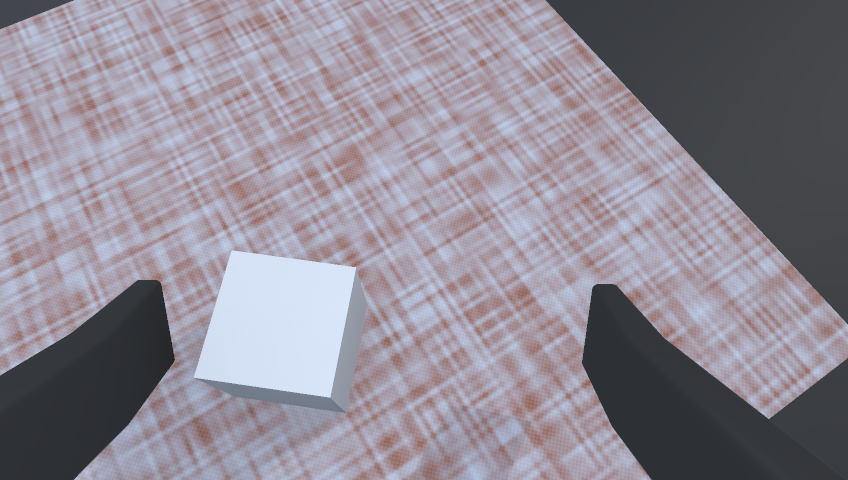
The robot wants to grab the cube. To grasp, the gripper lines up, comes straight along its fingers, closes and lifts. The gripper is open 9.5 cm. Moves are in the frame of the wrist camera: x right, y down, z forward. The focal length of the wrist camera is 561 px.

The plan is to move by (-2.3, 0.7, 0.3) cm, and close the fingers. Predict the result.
It's held firmly, and lifts cleanly.

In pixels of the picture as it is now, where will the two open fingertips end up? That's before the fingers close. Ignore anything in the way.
(74, 350) and (485, 353)

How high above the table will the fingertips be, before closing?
1.7 cm
